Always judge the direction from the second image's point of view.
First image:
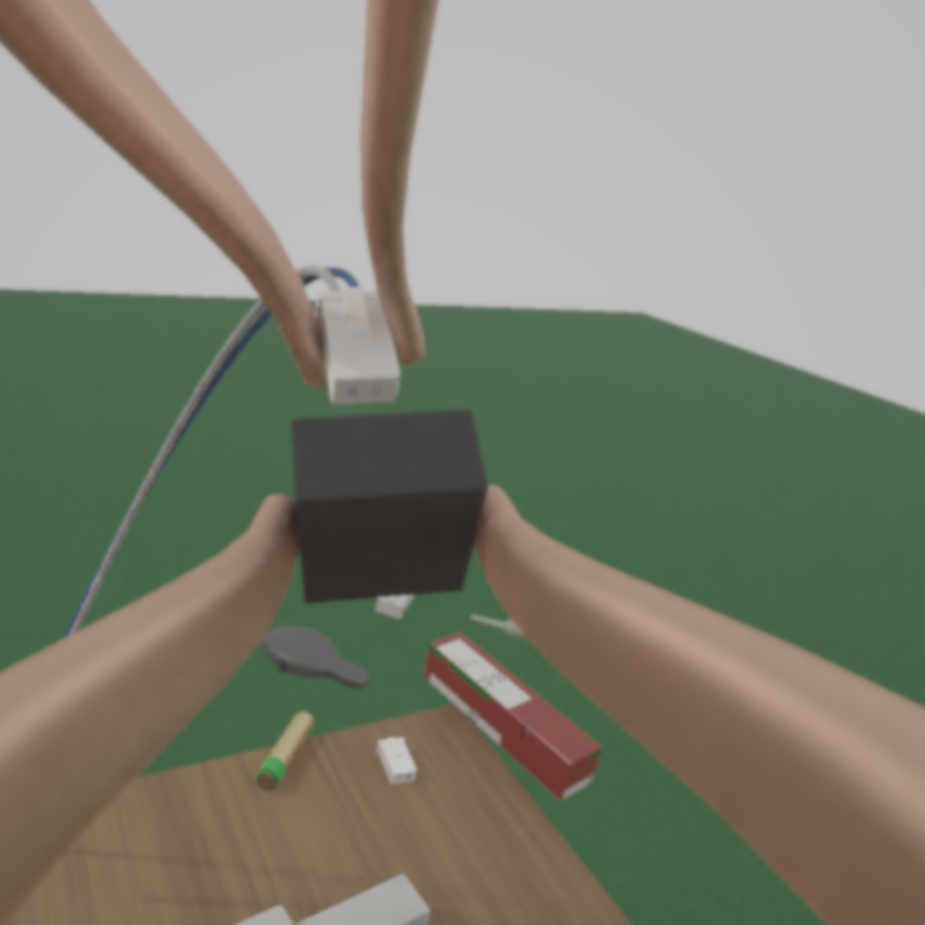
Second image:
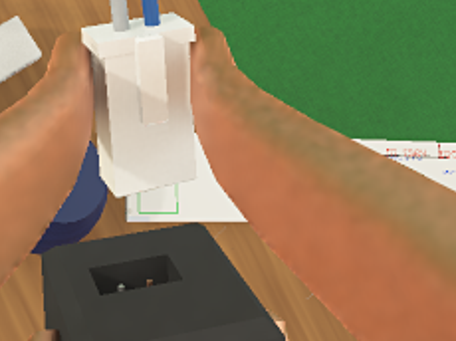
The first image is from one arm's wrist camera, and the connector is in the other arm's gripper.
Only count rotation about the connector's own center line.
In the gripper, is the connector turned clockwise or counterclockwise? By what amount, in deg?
19 degrees counterclockwise

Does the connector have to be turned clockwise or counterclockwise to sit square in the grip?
Clockwise
